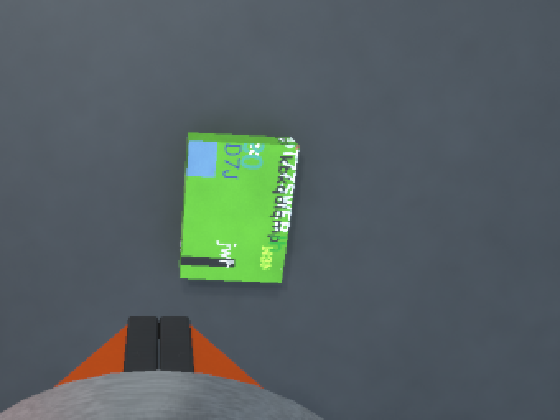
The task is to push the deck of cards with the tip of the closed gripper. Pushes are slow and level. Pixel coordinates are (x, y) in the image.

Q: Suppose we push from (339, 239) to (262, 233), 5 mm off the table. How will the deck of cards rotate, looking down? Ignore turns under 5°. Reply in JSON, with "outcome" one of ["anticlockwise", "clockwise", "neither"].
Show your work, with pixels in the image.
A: In the image, it goes mostly left.
The center of mass is at (235, 208).
The push's line passes below the center of mass.
Pushing left, below the center of mass, turns it clockwise.
Answer: {"outcome": "clockwise"}
